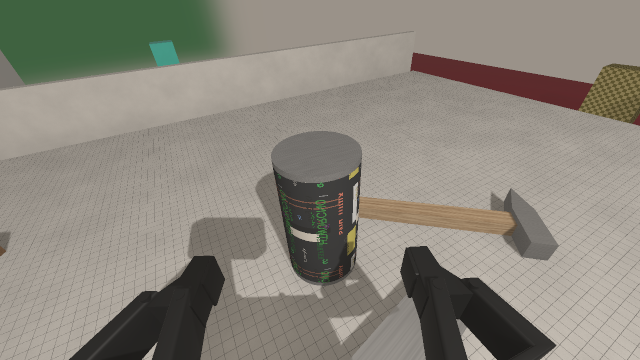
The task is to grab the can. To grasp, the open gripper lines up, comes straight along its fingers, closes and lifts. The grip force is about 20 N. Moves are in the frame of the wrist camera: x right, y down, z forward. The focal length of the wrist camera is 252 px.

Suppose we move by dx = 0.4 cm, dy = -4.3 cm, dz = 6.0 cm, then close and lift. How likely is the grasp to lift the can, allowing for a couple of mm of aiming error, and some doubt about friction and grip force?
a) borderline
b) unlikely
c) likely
c

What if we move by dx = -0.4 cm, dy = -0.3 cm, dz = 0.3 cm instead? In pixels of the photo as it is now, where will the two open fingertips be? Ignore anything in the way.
[215, 259] and [392, 251]

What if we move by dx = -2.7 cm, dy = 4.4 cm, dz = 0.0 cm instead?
[167, 351] and [349, 344]

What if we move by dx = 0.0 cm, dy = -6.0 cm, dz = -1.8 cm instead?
[204, 148] and [415, 137]

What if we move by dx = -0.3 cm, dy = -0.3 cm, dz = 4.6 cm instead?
[241, 240] and [376, 234]
